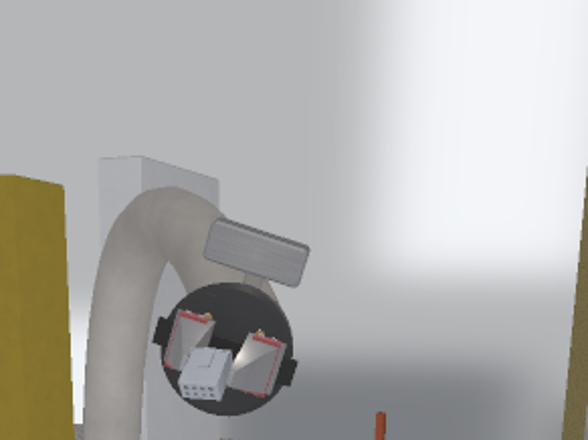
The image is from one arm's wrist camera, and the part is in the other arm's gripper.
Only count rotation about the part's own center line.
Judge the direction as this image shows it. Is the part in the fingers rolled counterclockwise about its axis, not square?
yes
